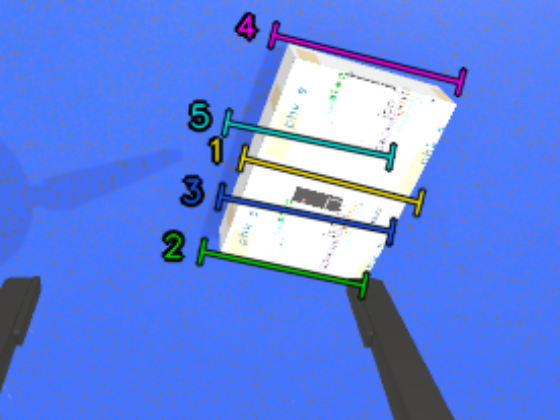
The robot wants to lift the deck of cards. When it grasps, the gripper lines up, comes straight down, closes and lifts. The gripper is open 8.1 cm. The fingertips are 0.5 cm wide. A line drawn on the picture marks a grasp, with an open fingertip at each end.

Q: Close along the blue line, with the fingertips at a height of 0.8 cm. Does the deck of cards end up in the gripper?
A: Yes
